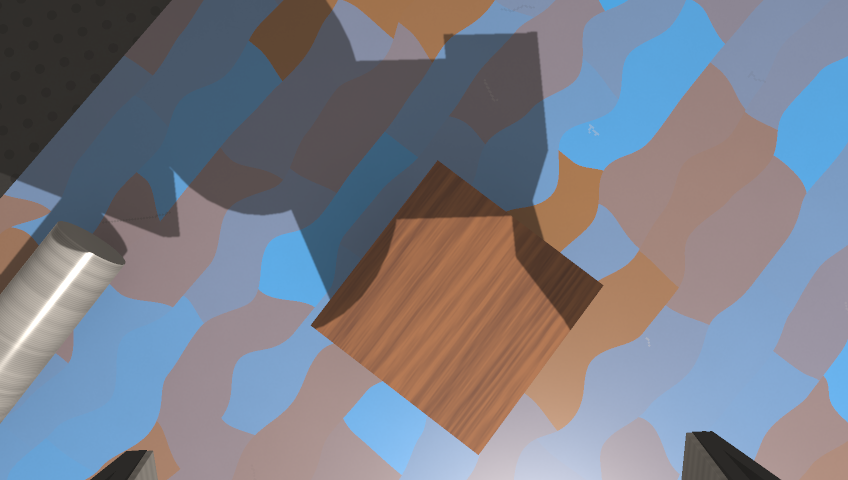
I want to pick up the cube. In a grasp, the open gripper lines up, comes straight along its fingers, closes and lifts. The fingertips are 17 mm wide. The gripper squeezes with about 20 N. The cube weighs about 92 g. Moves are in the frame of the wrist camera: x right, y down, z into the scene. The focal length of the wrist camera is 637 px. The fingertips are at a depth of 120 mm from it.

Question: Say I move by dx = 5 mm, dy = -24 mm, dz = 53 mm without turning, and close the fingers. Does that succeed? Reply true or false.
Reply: true

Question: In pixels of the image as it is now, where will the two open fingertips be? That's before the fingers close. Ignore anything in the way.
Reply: (261, 324) and (622, 313)

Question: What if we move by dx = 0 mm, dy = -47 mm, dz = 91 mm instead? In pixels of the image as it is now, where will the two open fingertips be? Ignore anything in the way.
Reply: (274, 237) and (570, 228)

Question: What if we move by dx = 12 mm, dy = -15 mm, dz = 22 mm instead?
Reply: (254, 380) and (693, 366)

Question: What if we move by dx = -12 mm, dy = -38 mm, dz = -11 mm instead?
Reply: (63, 288) and (641, 271)

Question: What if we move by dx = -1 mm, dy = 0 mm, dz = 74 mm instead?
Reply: (258, 393) and (581, 383)
